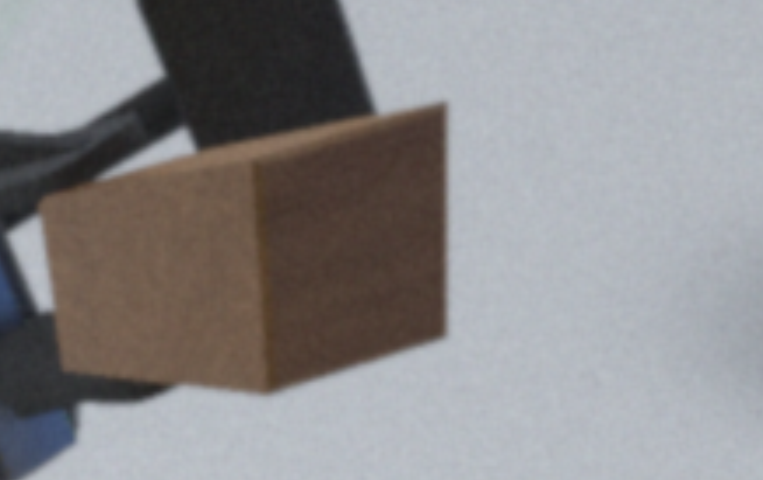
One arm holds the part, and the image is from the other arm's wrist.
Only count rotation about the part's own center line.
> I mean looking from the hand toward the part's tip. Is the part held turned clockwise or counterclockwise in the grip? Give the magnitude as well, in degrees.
counterclockwise, 16 deg
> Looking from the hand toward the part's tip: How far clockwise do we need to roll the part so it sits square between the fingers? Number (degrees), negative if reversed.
16
